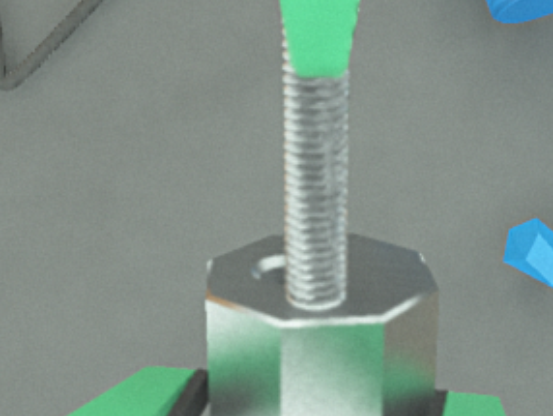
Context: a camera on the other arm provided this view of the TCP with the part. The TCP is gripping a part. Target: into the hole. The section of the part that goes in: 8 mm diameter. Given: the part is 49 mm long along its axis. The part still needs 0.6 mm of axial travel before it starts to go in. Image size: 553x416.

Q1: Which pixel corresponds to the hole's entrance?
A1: (289, 269)
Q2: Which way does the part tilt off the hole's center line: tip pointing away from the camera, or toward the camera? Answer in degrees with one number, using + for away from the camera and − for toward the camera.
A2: 7
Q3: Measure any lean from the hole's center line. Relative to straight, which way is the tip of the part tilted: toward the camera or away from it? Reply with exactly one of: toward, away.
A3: away
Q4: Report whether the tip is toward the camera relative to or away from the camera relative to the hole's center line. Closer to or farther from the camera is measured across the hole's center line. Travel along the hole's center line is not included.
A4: Toward
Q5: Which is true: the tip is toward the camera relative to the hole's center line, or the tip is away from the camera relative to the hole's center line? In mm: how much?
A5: 10 mm toward
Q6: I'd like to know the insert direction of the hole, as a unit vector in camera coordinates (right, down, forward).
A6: [-0.04, 0.95, 0.30]
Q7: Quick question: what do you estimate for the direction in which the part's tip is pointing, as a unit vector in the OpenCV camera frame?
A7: [-0.05, 0.91, 0.42]
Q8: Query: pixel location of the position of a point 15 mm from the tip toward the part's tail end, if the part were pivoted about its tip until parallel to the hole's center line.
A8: (316, 185)
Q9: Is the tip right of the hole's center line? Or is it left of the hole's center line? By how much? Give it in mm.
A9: 4 mm right
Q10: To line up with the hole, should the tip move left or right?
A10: Left
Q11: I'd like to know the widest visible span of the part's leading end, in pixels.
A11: 59
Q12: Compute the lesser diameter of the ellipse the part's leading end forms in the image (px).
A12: 31
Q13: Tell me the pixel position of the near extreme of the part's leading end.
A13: (316, 311)
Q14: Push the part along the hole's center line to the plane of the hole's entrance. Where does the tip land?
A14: (316, 300)
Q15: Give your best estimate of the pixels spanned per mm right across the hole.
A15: 7.2
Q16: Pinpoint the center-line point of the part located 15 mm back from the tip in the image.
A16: (316, 191)
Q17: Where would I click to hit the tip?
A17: (316, 295)
